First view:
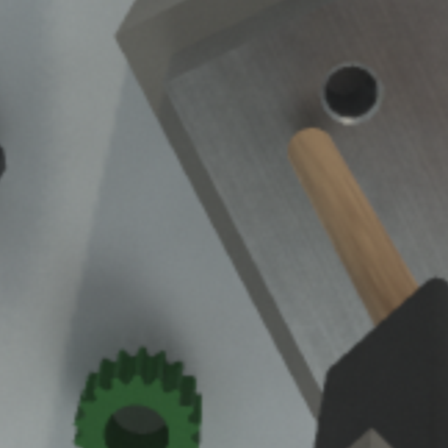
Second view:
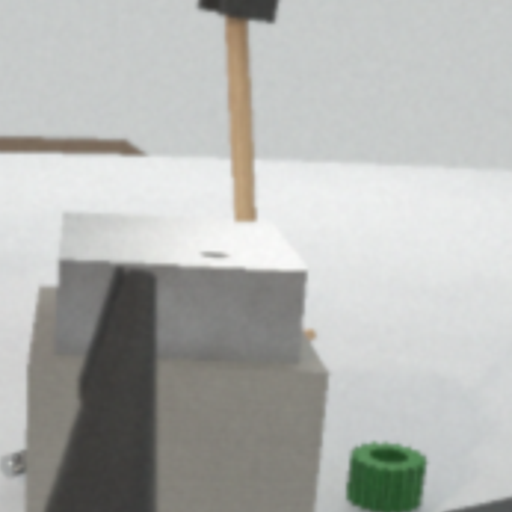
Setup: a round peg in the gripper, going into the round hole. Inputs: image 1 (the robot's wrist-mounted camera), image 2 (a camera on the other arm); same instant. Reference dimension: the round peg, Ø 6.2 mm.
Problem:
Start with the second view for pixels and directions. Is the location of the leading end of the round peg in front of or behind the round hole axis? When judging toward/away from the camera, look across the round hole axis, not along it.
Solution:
Behind

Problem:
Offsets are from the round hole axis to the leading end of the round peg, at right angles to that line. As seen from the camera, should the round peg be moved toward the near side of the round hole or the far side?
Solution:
near

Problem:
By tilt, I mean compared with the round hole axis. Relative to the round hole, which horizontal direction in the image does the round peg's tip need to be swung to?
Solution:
Left

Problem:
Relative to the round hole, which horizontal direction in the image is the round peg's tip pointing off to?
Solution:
Right

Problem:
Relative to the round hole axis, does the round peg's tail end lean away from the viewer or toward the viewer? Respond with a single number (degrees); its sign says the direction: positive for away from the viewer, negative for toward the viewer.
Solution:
12

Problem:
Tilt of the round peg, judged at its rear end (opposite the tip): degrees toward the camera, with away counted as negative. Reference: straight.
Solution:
-12°
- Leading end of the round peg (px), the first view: (310, 150)
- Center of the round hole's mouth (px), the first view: (351, 93)
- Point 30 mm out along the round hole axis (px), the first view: (367, 142)
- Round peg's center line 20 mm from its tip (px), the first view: (345, 213)
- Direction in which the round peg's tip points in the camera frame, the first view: [-0.26, -0.53, 0.81]
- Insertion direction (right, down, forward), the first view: [-0.09, -0.39, 0.92]
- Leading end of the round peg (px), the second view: (245, 223)
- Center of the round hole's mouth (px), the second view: (214, 254)
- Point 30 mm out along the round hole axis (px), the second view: (222, 138)
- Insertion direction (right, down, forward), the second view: [-0.07, 0.97, 0.23]
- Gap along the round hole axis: 8.1 mm
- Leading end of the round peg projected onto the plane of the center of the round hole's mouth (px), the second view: (243, 253)
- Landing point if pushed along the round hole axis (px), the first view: (308, 136)

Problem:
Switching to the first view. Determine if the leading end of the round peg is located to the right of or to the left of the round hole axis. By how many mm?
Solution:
5.9 mm left
